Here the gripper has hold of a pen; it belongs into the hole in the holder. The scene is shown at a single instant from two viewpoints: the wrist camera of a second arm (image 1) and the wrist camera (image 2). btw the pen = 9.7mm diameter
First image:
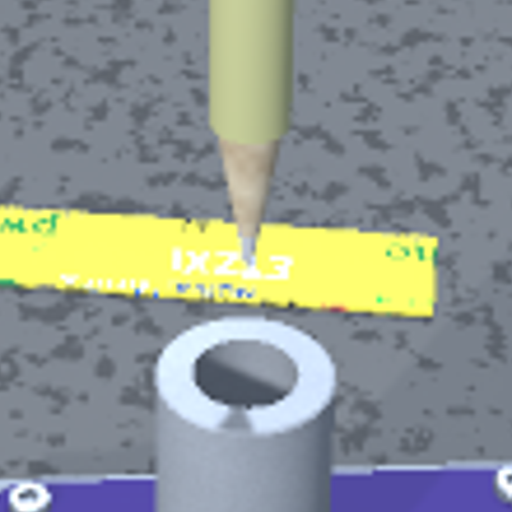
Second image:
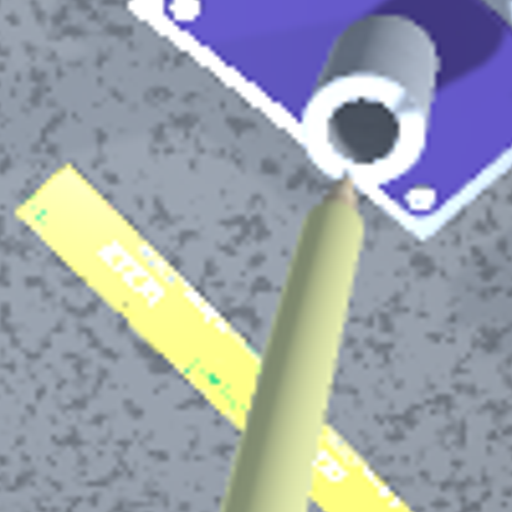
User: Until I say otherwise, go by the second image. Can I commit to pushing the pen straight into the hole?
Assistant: Yes. It's lined up and straight, so slide it straight in.
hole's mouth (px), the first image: (245, 373)
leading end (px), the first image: (248, 265)
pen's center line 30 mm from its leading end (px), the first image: (251, 62)
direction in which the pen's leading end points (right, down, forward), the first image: [0.07, 0.80, 0.59]
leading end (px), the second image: (348, 171)
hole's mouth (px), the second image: (363, 131)
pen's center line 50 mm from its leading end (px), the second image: (308, 323)
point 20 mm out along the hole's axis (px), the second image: (350, 175)
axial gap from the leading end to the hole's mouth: 16.8 mm
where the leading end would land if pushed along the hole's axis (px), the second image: (359, 134)
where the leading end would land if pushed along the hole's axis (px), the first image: (245, 368)
